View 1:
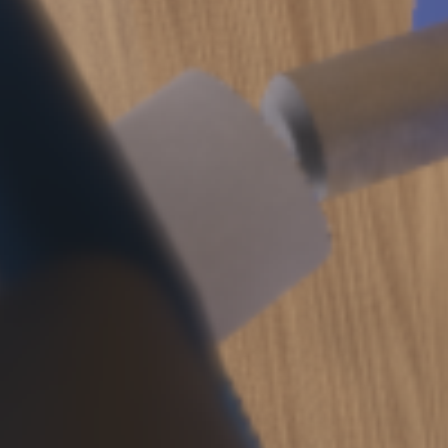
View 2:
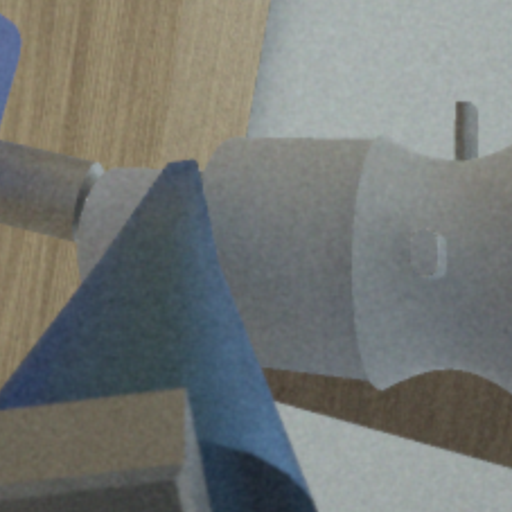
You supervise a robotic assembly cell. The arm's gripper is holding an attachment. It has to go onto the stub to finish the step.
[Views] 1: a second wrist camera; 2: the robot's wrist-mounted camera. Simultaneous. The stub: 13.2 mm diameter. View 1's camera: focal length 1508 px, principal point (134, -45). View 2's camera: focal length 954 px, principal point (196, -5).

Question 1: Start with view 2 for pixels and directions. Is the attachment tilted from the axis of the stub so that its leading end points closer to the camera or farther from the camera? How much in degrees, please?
Farther, 15°

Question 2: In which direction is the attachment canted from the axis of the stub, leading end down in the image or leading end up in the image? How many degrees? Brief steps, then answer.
Leading end at (113, 238)
50 mm back along its center line: (439, 260)
If it were straight, that would be at (440, 320)
The difference has a component of 56.7 px up in the image
At about 7.46 px/mm, that's 56.7 / 7.46 = 7.6 mm
Its rear end leans asin(7.6 / 50) = 9° that way, so its leading end points down in the image
Final answer: Down, 9°

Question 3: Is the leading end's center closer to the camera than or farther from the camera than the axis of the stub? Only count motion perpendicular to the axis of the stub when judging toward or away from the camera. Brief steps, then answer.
View 2: leading end at (113, 238), stub at (100, 205)
View 1: leading end at (255, 164), stub at (278, 144)
Let g be the gap along the axis, d the offset away from view 2's camera, and s the offset downward in view 2
s ≈ 4.4 mm
In view 2 it looks 3.3 mm out along the axis: 0.96 g + 0.28 d = 3.3
In view 1 it looks 1.1 mm across the axis (down is positive): -0.8 d - 0.6 s = 1.1
Solving: g = 4.8 mm, d = -4.7 mm
Final answer: Closer

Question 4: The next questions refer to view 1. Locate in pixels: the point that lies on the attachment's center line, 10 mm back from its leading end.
(170, 227)

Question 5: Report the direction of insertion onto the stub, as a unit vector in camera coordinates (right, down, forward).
[0.93, -0.27, 0.25]

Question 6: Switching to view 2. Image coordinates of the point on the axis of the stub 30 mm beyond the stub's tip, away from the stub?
(280, 249)

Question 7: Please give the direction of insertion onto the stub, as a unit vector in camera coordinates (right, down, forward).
[-0.96, -0.18, 0.23]

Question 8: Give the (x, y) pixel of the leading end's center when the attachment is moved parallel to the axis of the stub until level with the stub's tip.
(84, 231)

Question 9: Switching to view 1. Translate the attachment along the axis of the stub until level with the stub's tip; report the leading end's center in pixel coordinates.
(301, 149)

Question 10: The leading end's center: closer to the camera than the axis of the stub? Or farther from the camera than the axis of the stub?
Closer
